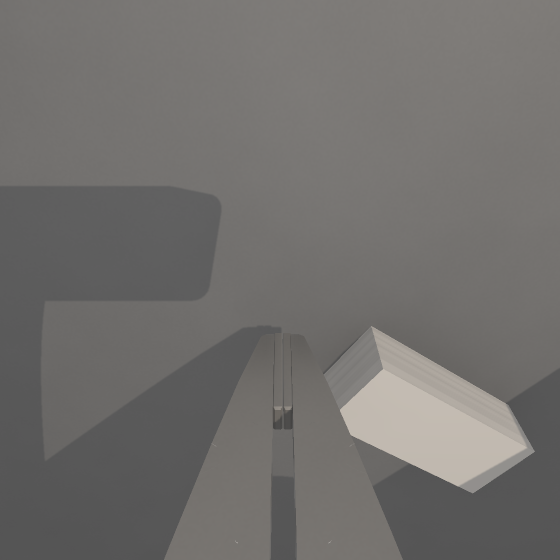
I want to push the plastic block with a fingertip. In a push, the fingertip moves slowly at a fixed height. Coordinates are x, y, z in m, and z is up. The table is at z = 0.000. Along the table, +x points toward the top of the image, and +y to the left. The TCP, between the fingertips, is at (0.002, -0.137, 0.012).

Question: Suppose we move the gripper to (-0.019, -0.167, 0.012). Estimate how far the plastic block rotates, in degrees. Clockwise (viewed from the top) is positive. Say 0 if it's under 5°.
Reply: 0

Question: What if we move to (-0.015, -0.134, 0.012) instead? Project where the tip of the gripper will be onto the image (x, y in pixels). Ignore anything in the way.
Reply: (270, 386)

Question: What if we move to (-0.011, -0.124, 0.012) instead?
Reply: (238, 376)

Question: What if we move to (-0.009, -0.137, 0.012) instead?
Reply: (282, 371)
